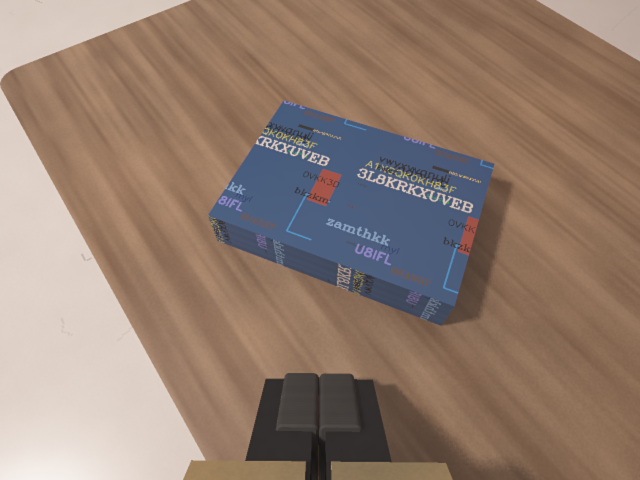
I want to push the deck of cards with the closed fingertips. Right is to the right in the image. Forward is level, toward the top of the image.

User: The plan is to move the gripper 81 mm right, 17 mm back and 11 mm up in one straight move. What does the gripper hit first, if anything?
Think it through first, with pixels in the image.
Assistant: Path of the gripper's tip: (319, 397) to (639, 459)
Height above the table: 6 mm to 17 mm
Nothing is in the way.
Answer: Nothing

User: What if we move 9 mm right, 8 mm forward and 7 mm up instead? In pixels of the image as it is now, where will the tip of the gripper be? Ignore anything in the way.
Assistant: (349, 363)
